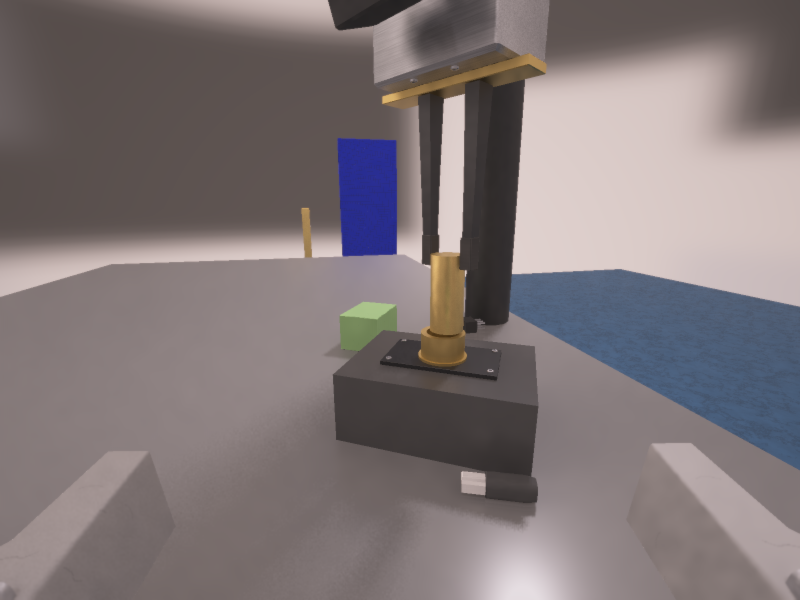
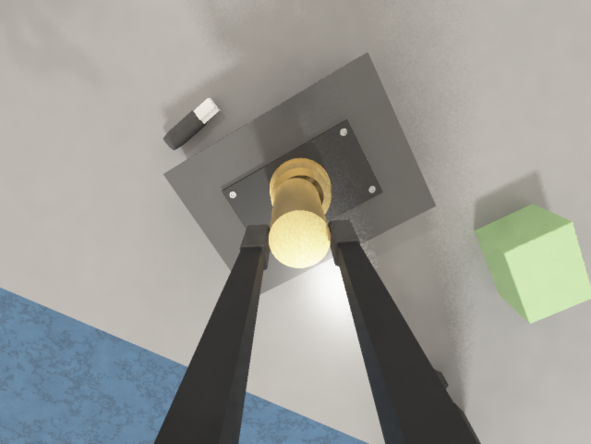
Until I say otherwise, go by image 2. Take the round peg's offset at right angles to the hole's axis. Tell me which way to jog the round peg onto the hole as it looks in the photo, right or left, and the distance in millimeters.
Right, 2.8 millimeters

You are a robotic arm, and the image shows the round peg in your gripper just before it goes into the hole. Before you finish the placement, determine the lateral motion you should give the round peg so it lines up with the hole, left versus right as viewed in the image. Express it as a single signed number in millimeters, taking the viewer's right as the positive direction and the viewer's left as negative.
+2.8 mm

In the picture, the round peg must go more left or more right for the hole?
More right
